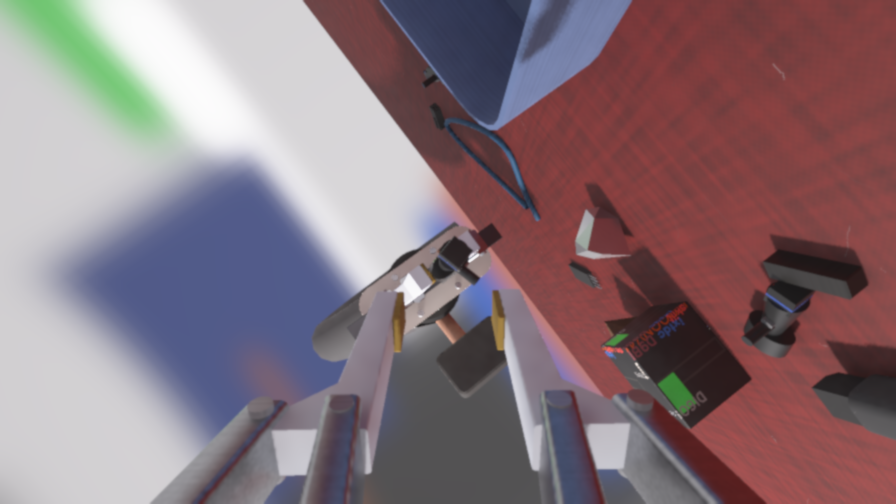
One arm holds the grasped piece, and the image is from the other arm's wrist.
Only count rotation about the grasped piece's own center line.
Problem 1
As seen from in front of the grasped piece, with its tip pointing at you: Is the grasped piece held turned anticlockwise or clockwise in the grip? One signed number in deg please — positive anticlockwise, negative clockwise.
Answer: 15.2
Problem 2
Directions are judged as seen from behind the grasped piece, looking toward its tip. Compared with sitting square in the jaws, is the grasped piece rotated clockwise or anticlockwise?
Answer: Clockwise
